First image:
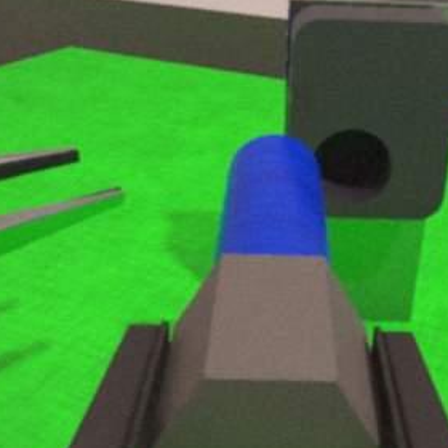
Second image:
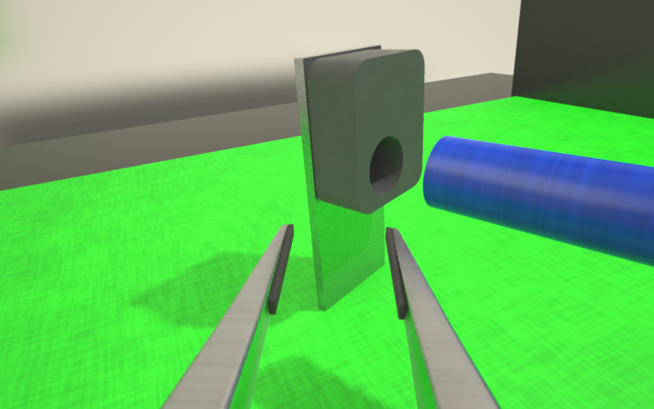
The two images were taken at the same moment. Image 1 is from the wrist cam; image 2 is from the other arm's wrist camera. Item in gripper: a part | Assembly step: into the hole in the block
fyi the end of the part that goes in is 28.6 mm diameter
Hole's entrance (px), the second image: (386, 165)
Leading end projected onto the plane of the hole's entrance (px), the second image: (350, 155)
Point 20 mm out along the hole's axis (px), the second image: (421, 172)
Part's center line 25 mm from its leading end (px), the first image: (273, 214)
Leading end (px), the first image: (274, 177)
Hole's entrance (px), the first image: (351, 168)
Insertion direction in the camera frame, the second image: [-0.76, -0.22, 0.62]

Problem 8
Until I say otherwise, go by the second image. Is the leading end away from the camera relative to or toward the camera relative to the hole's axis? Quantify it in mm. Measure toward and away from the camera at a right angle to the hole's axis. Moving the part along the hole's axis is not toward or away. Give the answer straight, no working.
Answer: 32.4 mm toward

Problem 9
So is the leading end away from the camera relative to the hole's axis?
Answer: No
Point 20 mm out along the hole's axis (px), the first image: (356, 189)
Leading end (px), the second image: (440, 172)

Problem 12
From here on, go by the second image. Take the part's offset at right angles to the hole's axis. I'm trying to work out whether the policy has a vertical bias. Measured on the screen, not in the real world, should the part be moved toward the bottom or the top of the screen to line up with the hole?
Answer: Bottom

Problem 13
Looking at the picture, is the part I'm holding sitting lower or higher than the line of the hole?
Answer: higher
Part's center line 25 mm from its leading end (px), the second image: (505, 185)
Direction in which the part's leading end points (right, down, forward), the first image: [-0.01, -0.49, 0.87]
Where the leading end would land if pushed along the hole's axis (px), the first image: (275, 129)

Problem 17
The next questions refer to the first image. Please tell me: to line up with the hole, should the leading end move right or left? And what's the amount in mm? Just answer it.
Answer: 26.6 mm right
